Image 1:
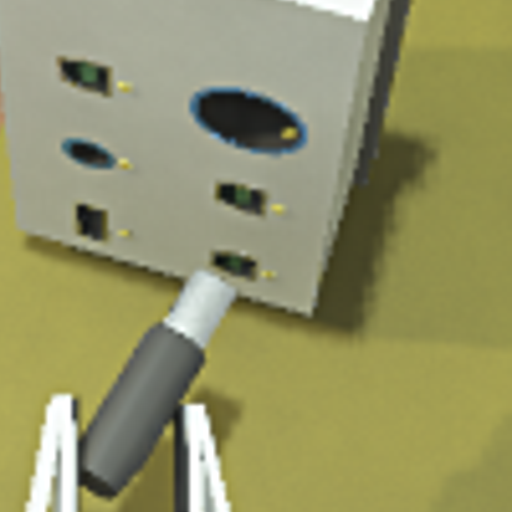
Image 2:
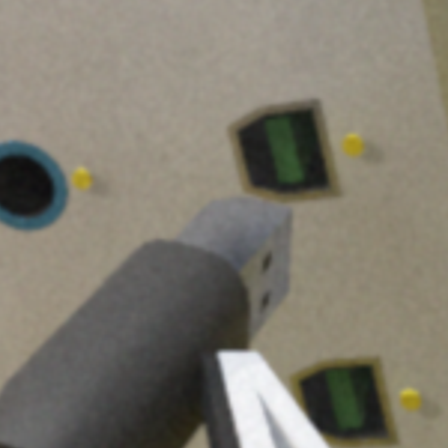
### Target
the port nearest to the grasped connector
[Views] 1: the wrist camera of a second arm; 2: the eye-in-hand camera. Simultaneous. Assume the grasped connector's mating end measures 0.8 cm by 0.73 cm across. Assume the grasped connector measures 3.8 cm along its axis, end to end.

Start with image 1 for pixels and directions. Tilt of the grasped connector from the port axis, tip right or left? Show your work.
Tip at (212, 284)
30 mm back along its center line: (119, 438)
If it were straight, that would be at (156, 454)
The difference has a component of 39.6 px left
At about 6.47 px/mm, that's 39.6 / 6.47 = 6.1 mm
Its back end leans asin(6.1 / 30) = 12° that way, so its tip points right
Final answer: right

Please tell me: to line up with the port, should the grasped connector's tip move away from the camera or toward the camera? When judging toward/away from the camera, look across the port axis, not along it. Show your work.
Image 1: tip at (212, 284), port at (240, 197)
Image 2: tip at (250, 239), port at (282, 153)
Let g be the gap along the axis, d the offset away from image 1's camera, and s the offset to the right in image 1
s ≈ 0.1 mm
In image 1 it looks 14.7 mm out along the axis: 0.9 g + 0.44 d = 14.7
In image 2 it looks 7.6 mm out along the axis: 0.44 g + 0.79 d - 0.43 s = 7.6
Solving: g = 15.9 mm, d = 0.8 mm
Final answer: toward

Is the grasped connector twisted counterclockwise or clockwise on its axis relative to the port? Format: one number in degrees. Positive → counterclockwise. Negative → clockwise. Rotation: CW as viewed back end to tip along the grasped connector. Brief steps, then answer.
Across its tip, its midline runs from (193, 272) to (231, 296)
Matched to the port, that would run from (192, 274) to (232, 294)
So it's rolled about 16° clockwise
Final answer: -16
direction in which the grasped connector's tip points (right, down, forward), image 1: [0.48, -0.74, 0.47]
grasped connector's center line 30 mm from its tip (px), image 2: (79, 437)
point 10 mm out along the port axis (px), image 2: (262, 199)
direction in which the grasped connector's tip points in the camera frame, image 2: [0.50, -0.36, 0.79]
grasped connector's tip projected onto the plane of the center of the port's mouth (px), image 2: (284, 161)
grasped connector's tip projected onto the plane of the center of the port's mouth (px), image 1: (240, 199)
